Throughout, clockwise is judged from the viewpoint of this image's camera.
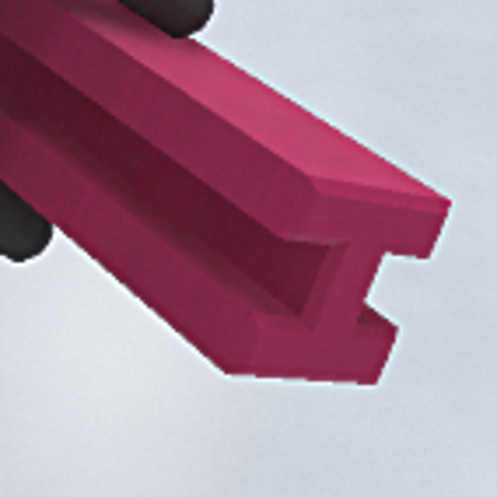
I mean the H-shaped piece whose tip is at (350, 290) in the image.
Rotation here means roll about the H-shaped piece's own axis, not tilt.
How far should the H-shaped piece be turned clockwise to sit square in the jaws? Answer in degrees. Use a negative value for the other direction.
+14
